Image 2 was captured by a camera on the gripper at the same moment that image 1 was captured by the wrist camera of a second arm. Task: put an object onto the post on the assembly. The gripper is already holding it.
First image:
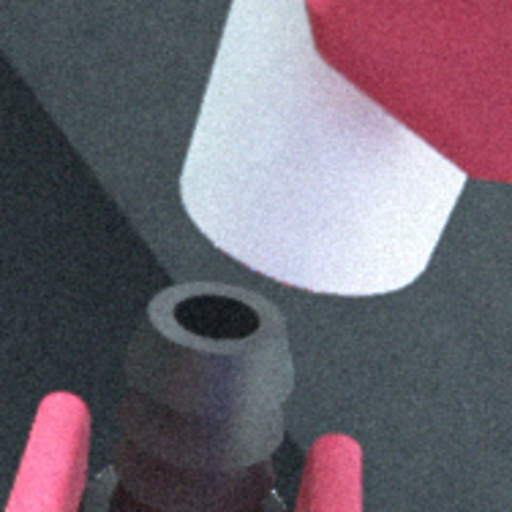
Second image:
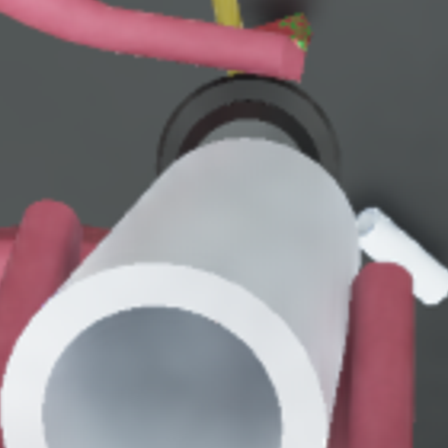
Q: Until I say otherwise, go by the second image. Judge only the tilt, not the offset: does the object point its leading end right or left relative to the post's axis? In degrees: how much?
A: 6.5 deg right
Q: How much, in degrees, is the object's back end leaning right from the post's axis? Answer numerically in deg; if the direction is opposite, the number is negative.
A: -6.5
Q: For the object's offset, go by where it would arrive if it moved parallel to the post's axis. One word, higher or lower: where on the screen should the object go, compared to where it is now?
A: higher
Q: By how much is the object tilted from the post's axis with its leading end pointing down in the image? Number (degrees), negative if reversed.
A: -7.5
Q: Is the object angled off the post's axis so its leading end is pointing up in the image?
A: yes
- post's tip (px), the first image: [217, 316]
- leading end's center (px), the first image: [304, 217]
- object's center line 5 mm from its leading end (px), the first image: [328, 154]
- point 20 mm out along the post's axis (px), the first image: [258, 43]
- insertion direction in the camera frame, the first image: [-0.11, 0.80, 0.59]
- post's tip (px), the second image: [247, 179]
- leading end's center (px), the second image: [246, 249]
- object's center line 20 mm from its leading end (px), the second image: [210, 322]
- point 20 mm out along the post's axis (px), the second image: [247, 197]
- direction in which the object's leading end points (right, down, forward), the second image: [0.17, -0.24, 0.96]
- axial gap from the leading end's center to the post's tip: 8 mm
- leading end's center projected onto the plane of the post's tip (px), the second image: [247, 238]
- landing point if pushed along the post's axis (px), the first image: [284, 321]
